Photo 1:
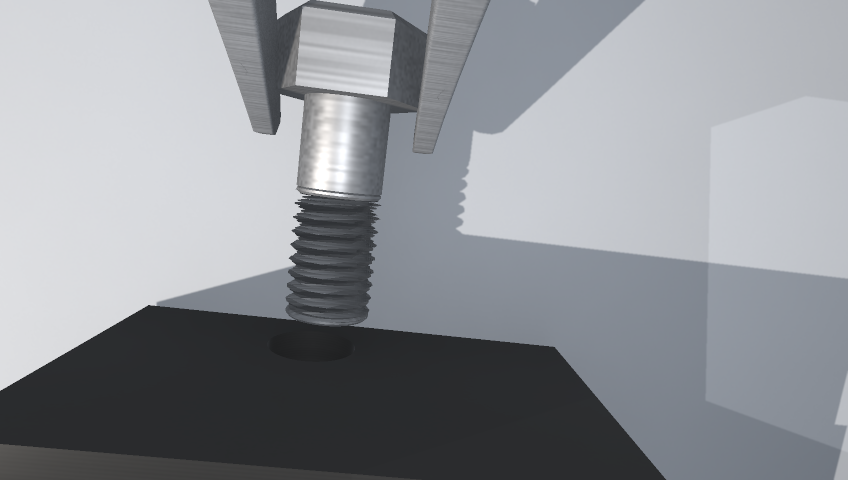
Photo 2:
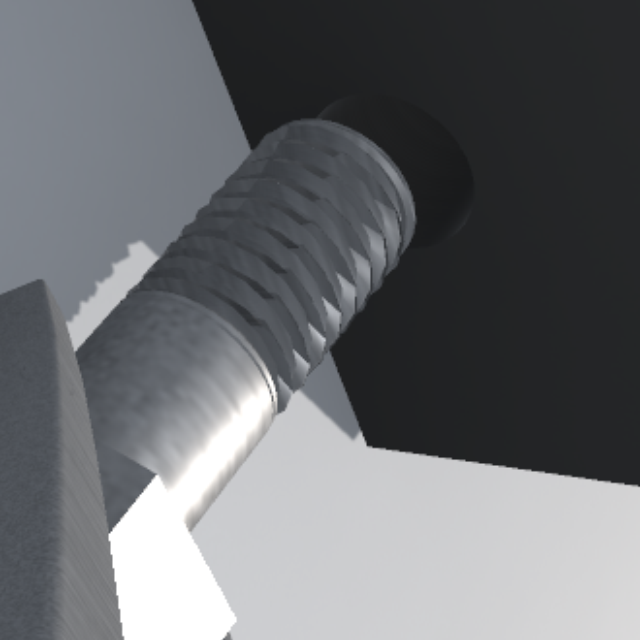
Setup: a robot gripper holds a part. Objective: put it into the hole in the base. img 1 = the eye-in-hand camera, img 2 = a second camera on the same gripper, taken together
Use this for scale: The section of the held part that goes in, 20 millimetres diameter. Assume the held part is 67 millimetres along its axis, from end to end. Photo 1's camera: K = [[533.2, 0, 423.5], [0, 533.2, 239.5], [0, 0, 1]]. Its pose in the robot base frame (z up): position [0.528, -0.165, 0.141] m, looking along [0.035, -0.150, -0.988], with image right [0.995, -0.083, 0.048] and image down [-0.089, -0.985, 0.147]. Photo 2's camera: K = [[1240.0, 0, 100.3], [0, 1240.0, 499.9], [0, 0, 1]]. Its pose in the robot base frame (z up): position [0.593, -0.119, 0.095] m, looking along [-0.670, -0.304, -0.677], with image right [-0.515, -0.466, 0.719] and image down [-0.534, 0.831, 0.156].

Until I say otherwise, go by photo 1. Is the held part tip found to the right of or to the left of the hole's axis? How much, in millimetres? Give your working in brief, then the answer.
Tip at (327, 314), hole at (311, 345)
Gap along the axis ≈ 7.2 mm
Pushed straight in, it lands at (324, 343)
Its miss has a component of 12.0 px right
Scale that way ≈ 4.29 px/mm
Offset = 12.0 / 4.29 = 2.8 mm
=> right, 2.8 mm

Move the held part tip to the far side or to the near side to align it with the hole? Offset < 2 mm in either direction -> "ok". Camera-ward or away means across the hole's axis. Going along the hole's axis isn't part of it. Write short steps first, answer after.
Photo 1: tip at (327, 314), hole at (311, 345)
Photo 2: tip at (336, 193), hole at (388, 174)
Let g be the gap along the axis, d the offset away from photo 1's camera, and s the offset to the right in photo 1
s ≈ 2.8 mm
In photo 1 it looks 7.3 mm out along the axis: 0.94 g + 0.35 d = 7.3
In photo 2 it looks -3.1 mm across the axis (right is positive): -0.59 d - 0.81 s = -3.1
Solving: g = 7.2 mm, d = 1.4 mm
=> ok

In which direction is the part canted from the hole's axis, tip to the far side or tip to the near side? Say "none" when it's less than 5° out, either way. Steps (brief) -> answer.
If it were straight, the part would be seen about 73° from end-on
It's seen about 74° from end-on
Its tail end leans 74 - 73 = 1° to the far side, so its tip points to the near side
=> none
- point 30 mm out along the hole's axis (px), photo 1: (324, 219)
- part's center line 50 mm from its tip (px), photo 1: (348, 99)
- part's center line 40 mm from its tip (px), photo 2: (128, 445)
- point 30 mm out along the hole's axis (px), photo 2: (251, 349)
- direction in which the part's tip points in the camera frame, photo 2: [0.57, -0.70, 0.42]
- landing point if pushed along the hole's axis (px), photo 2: (367, 154)
